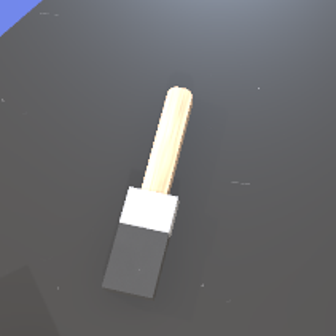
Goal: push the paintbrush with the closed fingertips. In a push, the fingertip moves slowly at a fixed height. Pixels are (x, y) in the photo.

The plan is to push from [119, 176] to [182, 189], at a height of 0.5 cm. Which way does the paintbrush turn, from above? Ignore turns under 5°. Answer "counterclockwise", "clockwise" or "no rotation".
clockwise
